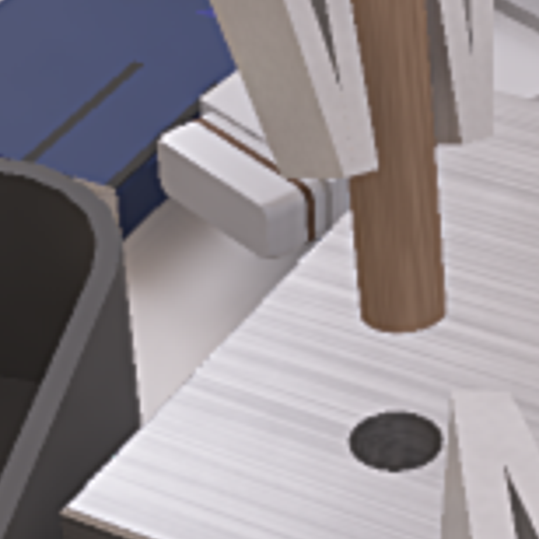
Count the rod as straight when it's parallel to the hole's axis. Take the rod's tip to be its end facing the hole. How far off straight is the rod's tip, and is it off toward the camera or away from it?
8°, toward the camera
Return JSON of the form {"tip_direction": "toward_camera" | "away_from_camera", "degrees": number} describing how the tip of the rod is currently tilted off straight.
{"tip_direction": "toward_camera", "degrees": 8}
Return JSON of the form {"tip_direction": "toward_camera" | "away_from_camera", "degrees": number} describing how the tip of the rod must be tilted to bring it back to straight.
{"tip_direction": "away_from_camera", "degrees": 8}
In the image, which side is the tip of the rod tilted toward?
Right
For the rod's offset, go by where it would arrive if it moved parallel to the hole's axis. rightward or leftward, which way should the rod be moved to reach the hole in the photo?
leftward
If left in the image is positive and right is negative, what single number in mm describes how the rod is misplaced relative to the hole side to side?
-0.8 mm
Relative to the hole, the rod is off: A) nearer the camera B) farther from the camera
A
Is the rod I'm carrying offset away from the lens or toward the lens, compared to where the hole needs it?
It's offset toward the lens.
